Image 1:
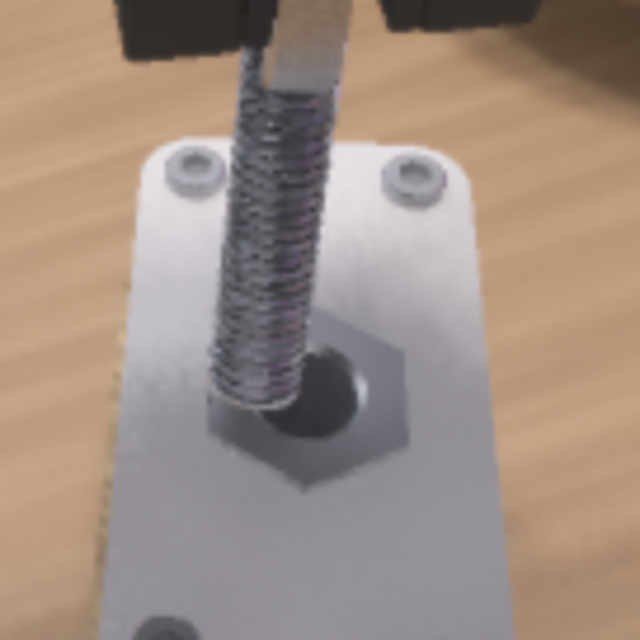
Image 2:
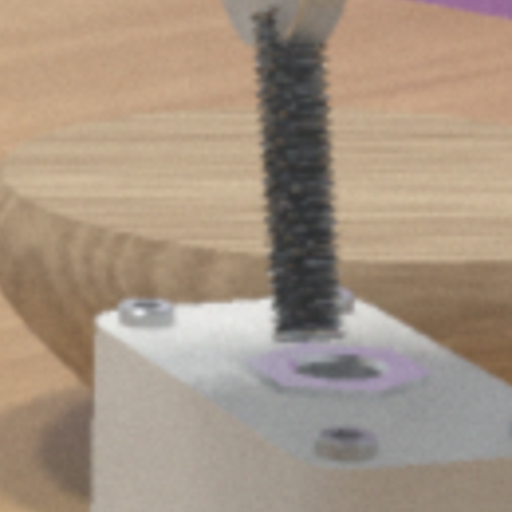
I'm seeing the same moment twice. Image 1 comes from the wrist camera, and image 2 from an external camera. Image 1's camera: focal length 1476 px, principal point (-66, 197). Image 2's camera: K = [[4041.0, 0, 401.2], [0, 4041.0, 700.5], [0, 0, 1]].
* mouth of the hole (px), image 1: (306, 390)
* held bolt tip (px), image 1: (254, 384)
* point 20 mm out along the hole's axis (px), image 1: (324, 248)
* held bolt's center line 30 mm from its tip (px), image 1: (290, 69)
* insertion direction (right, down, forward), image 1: [0.12, 0.66, 0.75]
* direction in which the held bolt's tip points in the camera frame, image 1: [0.01, 0.87, 0.49]
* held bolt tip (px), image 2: (308, 339)
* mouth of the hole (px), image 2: (338, 366)
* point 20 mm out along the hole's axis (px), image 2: (346, 177)
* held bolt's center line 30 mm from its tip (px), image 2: (290, 45)
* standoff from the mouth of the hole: 3.9 mm
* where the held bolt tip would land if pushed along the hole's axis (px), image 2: (306, 375)
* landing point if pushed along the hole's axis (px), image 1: (252, 409)
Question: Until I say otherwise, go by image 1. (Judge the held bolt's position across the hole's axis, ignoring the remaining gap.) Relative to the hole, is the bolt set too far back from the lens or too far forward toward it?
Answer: Too far forward toward the lens, 2.8 mm.
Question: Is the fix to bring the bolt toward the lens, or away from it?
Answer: Away from the lens, 2.8 mm.
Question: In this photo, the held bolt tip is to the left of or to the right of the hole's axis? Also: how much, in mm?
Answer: left, 4.5 mm
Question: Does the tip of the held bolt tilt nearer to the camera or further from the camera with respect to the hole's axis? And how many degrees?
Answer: nearer, 20°
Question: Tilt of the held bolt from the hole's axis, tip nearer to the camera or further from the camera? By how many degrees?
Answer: nearer, 20°
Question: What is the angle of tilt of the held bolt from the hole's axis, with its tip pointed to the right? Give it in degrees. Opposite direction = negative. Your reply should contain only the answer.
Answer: -1
